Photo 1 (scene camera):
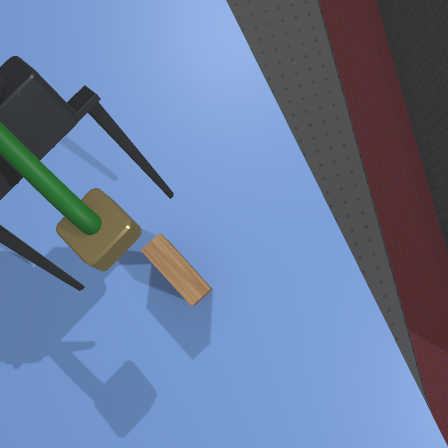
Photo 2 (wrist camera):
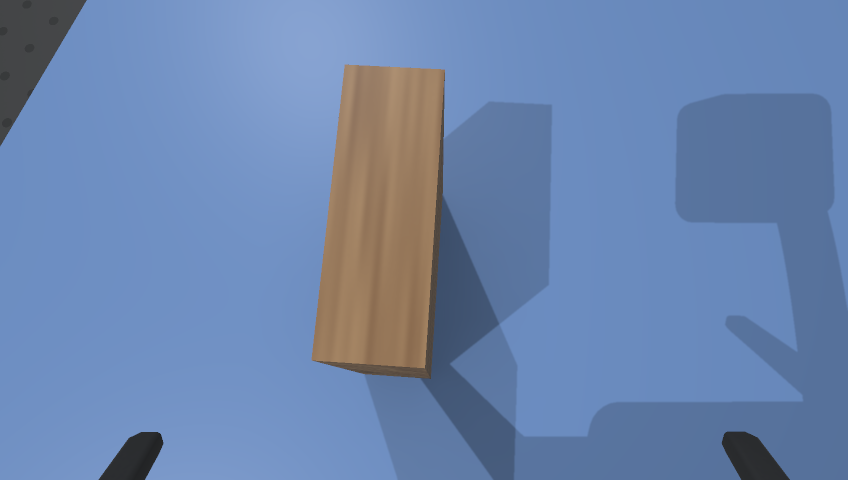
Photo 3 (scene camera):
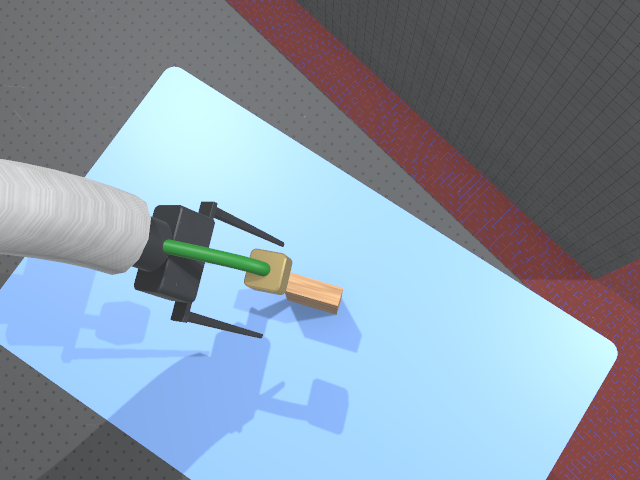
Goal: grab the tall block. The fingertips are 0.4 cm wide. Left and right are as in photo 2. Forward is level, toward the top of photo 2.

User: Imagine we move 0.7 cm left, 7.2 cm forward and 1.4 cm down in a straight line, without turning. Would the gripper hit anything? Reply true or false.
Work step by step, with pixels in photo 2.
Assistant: Path of the gripper's tip: [439, 438] to [406, 108]
Height above the table: 8.5 cm to 7.2 cm
Nothing is in the way.
Answer: false
